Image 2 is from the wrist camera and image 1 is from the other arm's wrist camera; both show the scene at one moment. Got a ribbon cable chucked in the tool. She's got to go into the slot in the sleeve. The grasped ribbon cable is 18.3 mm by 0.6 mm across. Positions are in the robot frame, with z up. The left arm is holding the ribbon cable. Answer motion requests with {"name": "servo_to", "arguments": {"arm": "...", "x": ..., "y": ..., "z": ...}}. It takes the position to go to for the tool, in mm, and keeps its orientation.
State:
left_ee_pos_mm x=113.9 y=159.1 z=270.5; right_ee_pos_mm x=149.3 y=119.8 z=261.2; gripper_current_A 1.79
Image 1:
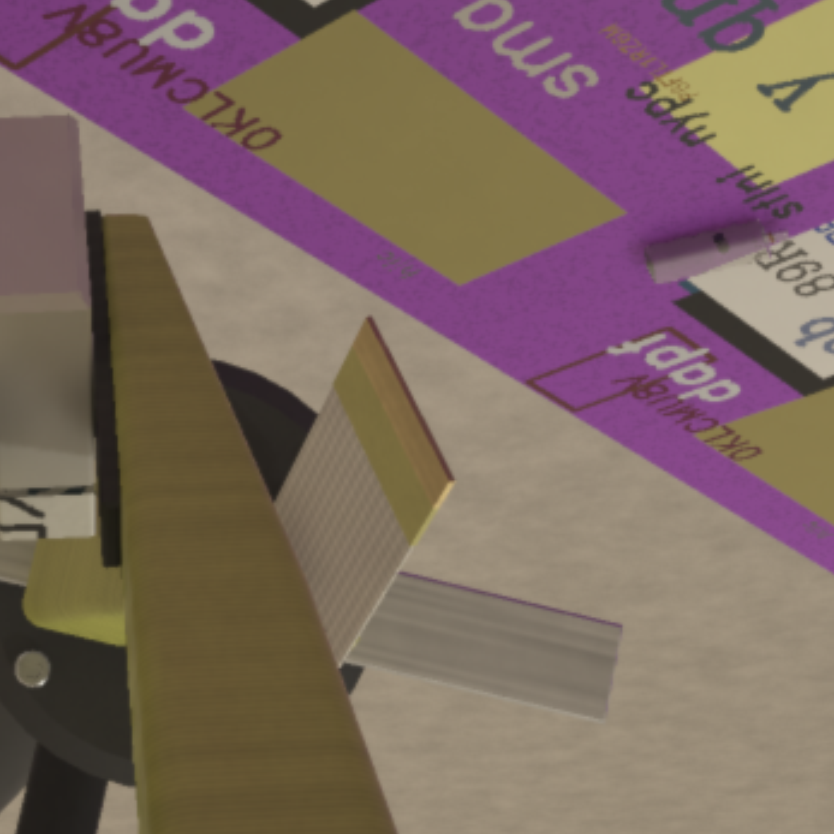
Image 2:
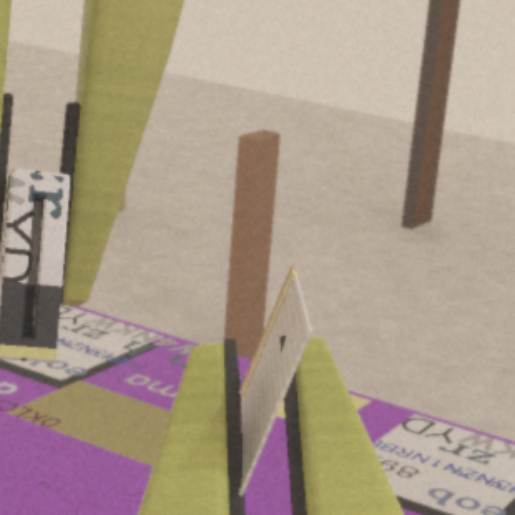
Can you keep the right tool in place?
{"name": "servo_to", "arguments": {"arm": "right", "x": 149.3, "y": 119.8, "z": 261.2}}

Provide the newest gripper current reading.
1.79 A
